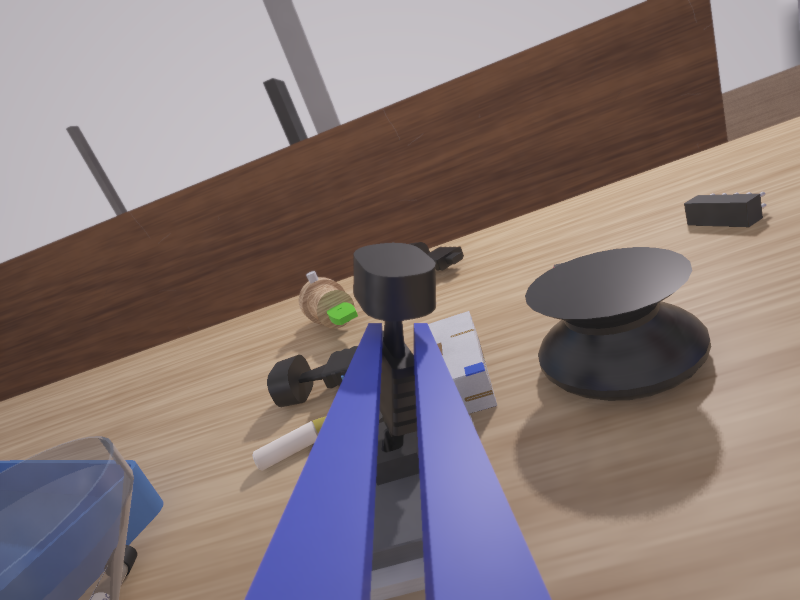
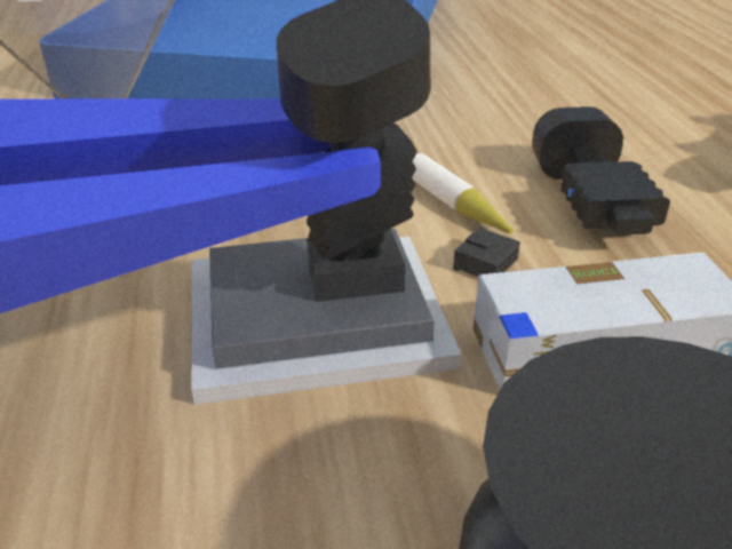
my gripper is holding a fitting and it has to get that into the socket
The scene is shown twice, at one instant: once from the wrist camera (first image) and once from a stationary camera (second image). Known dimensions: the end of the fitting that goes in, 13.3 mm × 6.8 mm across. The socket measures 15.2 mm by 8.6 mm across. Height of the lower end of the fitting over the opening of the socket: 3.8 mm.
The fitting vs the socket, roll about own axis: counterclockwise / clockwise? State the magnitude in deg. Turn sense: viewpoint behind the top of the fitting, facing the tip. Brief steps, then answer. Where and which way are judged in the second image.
Across its tip, its midline runs from [343, 251] to [380, 233]
Matched to the socket, that would run from [341, 246] to [382, 239]
So it's rolled about 20° counterclockwise
=> Counterclockwise, 20°
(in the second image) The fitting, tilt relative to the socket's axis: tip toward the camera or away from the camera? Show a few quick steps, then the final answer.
If it were straight, the fitting would be seen about 57° from end-on
It's seen about 36° from end-on
Its top leans 57 - 36 = 21° toward the camera, so its tip points away from the camera
=> Away
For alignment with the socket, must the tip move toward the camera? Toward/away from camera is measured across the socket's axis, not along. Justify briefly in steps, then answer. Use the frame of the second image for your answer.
The second image: tip at [362, 242], socket at [354, 250]
The first image: tip at [394, 426], socket at [393, 437]
Let g be the gap along the axis, d the offset away from the second image's camera, and s the offset to the right in the second image
s ≈ 2.3 mm
In the second image it looks 2.3 mm out along the axis: 0.83 g + 0.55 d = 2.3
In the first image it looks 2.4 mm across the axis (right is positive): -0.9 d + 0.44 s = 2.4
Solving: g = 3.8 mm, d = -1.5 mm
=> No
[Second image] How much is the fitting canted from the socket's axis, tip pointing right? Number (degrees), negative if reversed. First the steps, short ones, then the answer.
Tip at [362, 242]
50 mm back along its center line: [356, 121]
If it were straight, that would be at [360, 81]
The difference has a component of 4.3 px left
At about 3.98 px/mm, that's 4.3 / 3.98 = 1.1 mm
Its top leans asin(1.1 / 50) = 1° that way, so its tip points right
=> +1
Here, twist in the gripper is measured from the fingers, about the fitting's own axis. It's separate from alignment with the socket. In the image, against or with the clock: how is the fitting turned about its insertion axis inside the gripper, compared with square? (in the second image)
against the clock
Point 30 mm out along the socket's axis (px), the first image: [366, 379]
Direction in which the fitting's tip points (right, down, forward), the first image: [0.00, 0.90, 0.43]
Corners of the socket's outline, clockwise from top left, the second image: [327, 245], [376, 240], [382, 255], [331, 261]
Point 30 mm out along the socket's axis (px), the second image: [353, 161]
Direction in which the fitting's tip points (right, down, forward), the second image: [0.02, 0.55, 0.83]
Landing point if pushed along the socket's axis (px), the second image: [362, 253]
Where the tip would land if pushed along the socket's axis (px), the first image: [397, 433]
